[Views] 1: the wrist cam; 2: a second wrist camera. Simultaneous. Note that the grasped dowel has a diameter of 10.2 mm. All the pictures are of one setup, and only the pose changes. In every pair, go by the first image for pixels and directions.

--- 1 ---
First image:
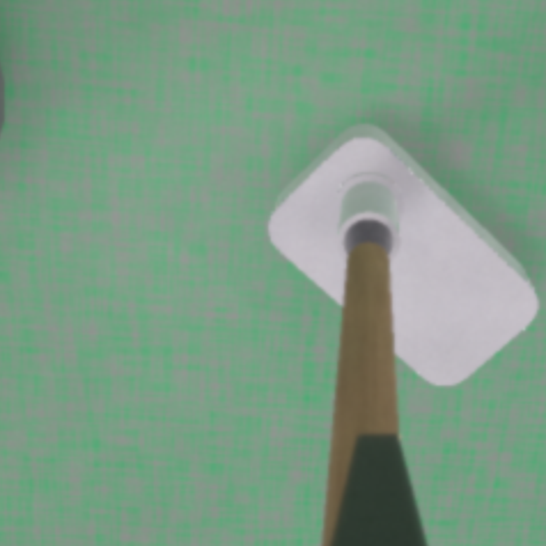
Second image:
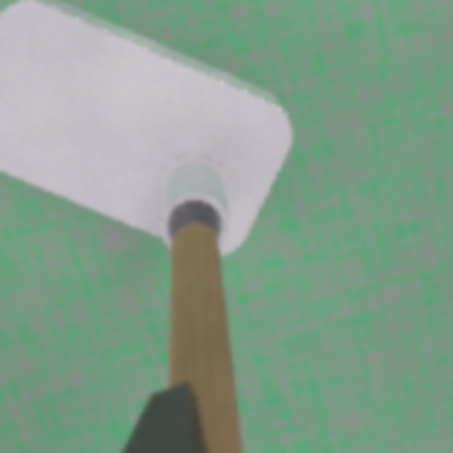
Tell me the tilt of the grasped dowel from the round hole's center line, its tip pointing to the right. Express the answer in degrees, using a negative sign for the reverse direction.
0

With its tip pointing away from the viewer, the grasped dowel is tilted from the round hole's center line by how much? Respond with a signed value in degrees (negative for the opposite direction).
0
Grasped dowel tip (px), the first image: [368, 262]
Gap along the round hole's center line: 11.1 mm

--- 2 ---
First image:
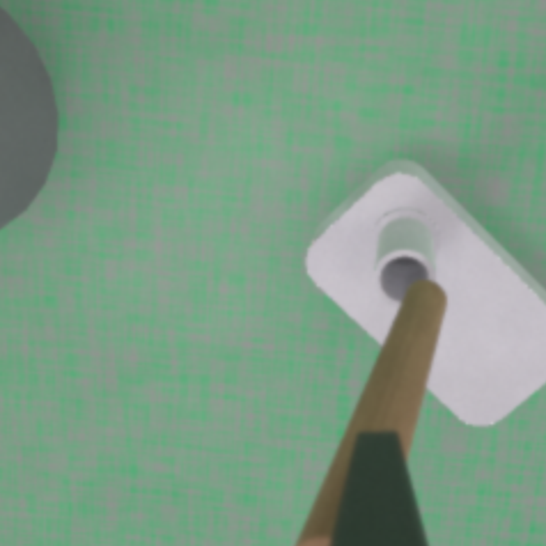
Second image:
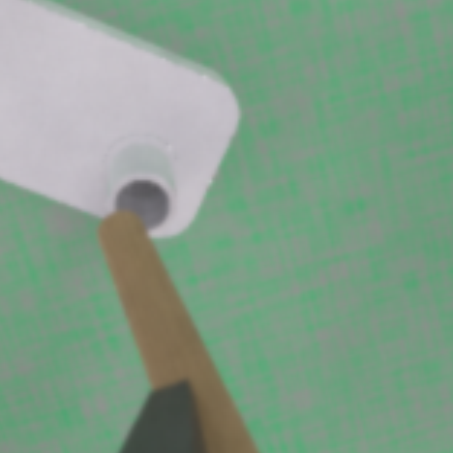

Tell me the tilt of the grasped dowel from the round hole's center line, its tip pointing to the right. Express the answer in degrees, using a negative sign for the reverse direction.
+9

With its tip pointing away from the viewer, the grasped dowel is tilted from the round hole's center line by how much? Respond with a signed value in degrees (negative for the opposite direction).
+6
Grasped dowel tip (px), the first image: [425, 300]
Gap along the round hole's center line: 10.6 mm

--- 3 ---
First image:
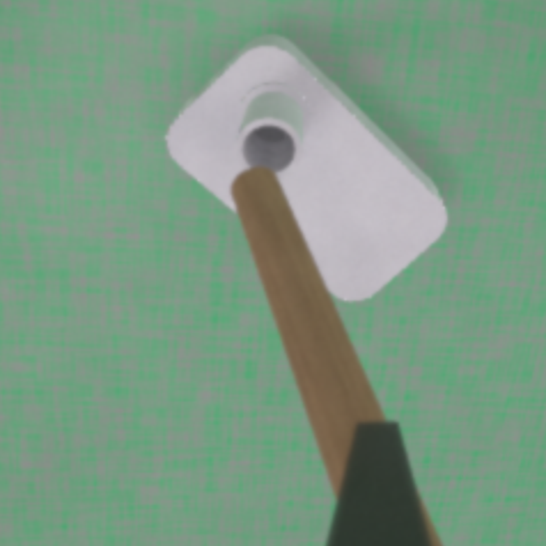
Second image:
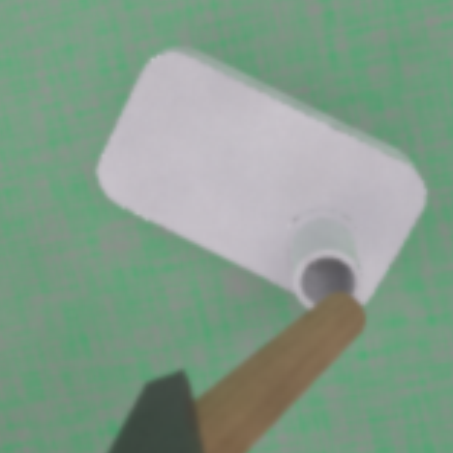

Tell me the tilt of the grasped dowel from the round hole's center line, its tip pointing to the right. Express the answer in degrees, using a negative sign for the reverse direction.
-20

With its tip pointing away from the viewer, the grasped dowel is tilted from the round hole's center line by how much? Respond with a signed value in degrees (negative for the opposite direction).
-11
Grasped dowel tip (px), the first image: [254, 186]
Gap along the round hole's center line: 20.1 mm
